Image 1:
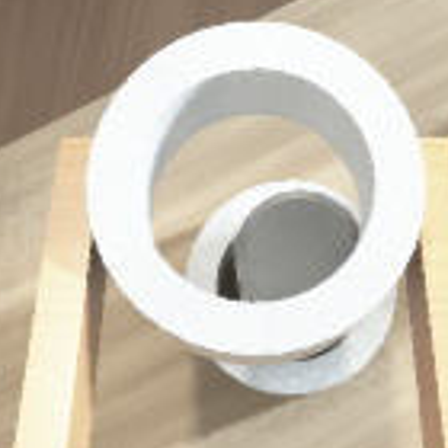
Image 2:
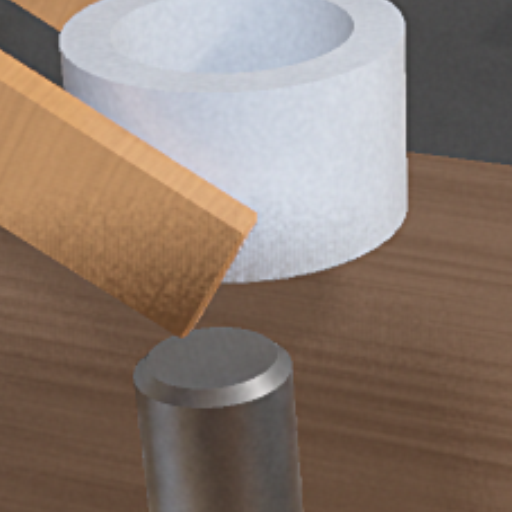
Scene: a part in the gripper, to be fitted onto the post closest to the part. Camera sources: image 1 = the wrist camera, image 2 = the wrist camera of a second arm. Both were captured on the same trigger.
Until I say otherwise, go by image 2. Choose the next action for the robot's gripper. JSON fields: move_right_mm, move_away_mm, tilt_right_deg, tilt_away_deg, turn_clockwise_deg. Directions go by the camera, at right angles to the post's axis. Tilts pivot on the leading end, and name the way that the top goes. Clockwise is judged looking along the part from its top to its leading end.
{"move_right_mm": -4.4, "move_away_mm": -4.3, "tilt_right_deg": -1, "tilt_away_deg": 0, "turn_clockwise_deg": 0}
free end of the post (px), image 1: (300, 253)
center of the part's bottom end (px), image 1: (255, 215)
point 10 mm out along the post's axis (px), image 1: (303, 243)
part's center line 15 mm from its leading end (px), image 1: (255, 190)
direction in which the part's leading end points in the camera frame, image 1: [0.00, 0.26, 0.97]
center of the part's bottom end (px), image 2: (242, 211)
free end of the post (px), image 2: (211, 357)
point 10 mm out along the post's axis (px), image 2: (203, 269)
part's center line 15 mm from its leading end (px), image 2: (234, 71)
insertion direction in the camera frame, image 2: [0.06, 0.86, 0.51]
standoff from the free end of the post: 14.0 mm
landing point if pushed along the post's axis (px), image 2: (252, 334)
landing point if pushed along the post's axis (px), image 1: (255, 231)

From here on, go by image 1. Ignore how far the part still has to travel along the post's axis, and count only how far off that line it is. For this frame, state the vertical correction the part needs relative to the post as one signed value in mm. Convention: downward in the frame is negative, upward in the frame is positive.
-2.7 mm

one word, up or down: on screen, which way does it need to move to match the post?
down
